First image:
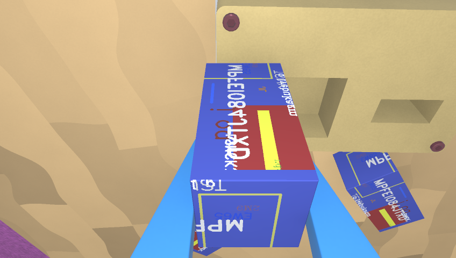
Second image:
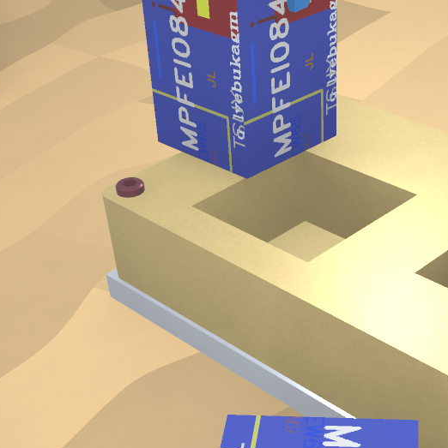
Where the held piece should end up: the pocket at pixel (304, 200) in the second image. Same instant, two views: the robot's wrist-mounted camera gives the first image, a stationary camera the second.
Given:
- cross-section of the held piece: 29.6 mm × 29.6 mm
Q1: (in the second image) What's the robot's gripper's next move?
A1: Move the held piece 11.8 mm right and 26.4 mm to the near side. Then push it straight in.
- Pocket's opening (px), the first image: (299, 110)
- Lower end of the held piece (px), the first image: (242, 94)
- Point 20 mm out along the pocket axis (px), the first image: (309, 139)
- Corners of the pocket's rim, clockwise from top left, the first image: (266, 76), (348, 78), (327, 137), (259, 136)
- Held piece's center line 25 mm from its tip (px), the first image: (244, 131)
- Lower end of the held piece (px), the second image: (247, 139)
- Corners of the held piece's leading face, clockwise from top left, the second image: (158, 142), (247, 104), (336, 136), (247, 179)
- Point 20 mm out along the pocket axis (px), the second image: (300, 113)
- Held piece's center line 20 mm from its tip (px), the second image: (242, 56)
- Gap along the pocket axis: 2.4 mm
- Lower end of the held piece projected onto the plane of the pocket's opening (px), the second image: (248, 148)
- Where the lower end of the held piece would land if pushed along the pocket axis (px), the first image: (241, 91)
